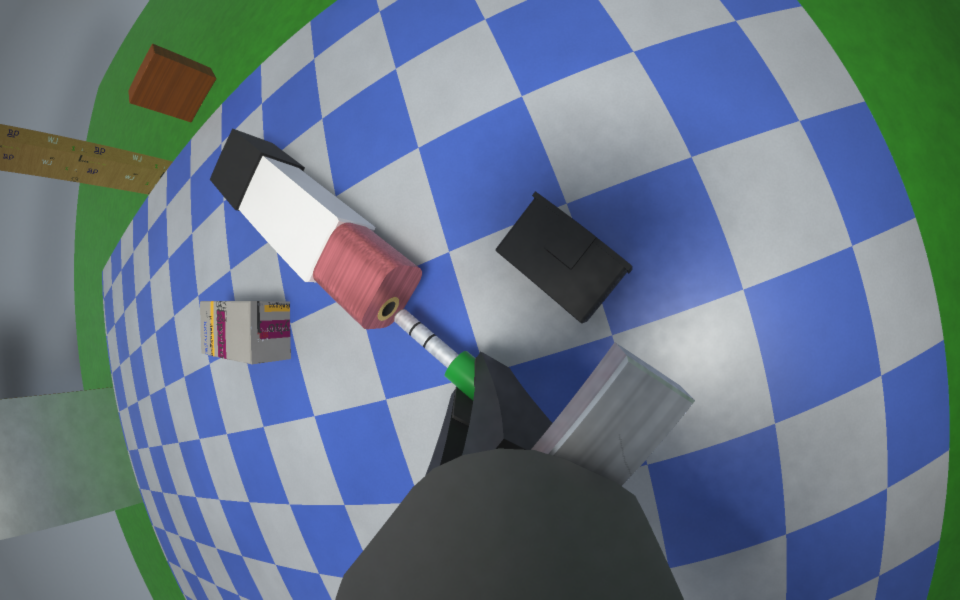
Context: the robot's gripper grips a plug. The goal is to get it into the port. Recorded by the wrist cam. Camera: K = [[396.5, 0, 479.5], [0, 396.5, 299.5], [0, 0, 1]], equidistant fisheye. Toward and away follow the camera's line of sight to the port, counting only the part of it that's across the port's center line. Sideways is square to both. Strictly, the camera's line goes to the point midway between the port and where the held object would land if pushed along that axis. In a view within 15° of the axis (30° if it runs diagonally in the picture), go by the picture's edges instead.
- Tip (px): (398, 314)
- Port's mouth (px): (388, 309)
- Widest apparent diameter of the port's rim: 18 px
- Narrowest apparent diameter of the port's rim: 9 px
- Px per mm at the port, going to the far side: 1.2
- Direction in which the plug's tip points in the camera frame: [-0.75, -0.58, 0.30]
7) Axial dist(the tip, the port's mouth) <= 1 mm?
No
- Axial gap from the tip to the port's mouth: 0.39 cm
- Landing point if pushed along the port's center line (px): (391, 308)
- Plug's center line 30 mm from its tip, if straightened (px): (456, 363)
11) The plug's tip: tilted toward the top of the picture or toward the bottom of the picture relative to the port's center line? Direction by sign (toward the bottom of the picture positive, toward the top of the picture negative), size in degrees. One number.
0
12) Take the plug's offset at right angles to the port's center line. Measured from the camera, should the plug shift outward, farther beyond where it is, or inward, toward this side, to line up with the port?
Inward
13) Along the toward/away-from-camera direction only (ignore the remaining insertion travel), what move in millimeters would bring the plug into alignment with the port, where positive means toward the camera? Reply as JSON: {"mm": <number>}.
{"mm": 1.9}
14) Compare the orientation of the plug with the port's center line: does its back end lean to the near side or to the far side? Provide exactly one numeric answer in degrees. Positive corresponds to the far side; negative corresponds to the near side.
1
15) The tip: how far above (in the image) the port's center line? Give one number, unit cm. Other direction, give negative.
0.10
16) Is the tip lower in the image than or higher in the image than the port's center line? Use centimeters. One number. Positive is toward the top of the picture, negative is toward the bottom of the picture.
0.10
